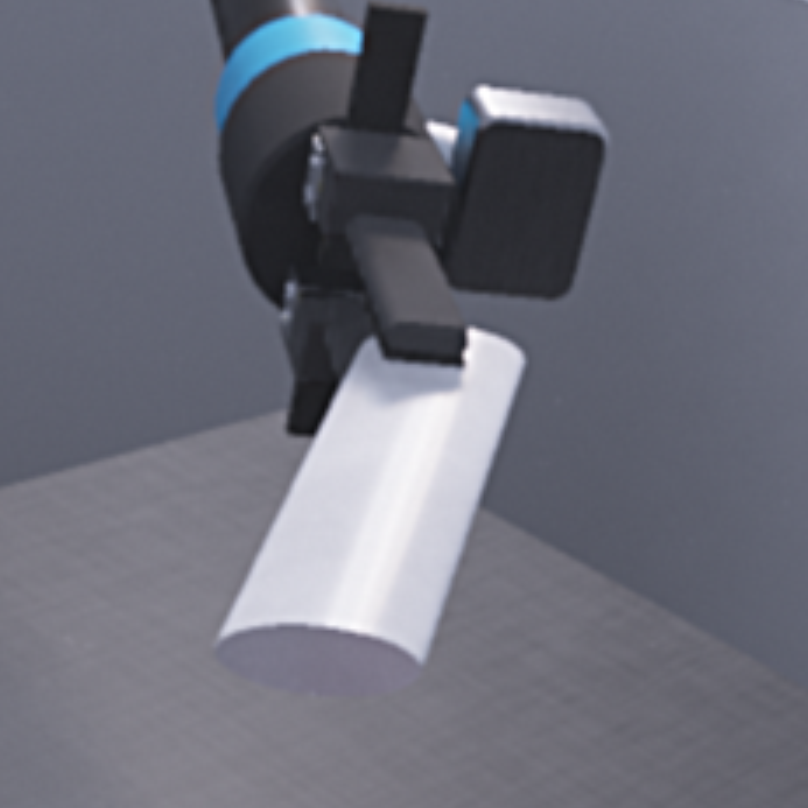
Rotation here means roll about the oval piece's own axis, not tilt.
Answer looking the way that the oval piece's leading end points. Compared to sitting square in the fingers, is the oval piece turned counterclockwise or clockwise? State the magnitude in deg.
Clockwise, 12 degrees
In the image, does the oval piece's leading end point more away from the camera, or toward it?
Toward
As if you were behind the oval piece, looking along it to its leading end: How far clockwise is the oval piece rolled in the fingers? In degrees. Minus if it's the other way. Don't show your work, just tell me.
12
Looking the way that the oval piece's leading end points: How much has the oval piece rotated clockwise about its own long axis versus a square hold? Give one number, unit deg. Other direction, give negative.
12
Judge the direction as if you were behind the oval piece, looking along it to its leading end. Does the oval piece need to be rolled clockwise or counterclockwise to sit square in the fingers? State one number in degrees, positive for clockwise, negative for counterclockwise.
-12
